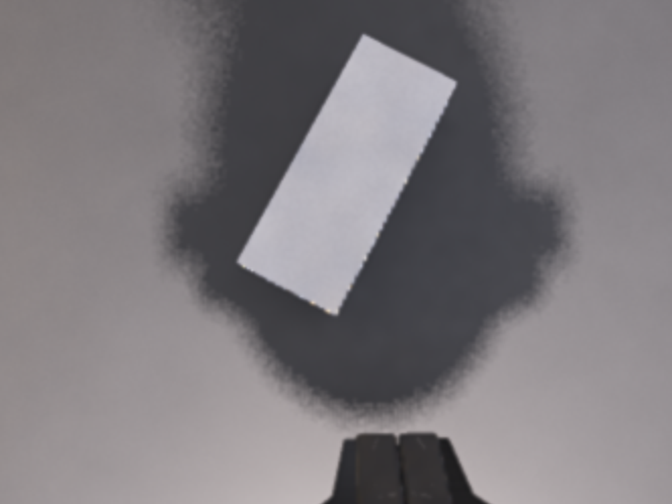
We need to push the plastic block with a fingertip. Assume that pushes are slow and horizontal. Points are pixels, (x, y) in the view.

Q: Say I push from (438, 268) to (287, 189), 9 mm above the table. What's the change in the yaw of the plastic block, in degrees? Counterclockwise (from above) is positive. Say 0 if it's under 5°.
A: -59
